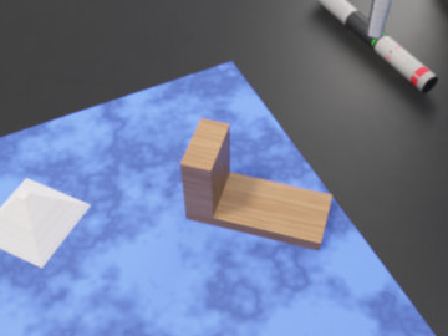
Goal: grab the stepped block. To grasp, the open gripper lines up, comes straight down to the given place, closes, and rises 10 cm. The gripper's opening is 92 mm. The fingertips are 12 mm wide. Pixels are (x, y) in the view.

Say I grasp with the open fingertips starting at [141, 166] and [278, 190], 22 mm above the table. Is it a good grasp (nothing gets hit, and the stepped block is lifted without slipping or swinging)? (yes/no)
yes
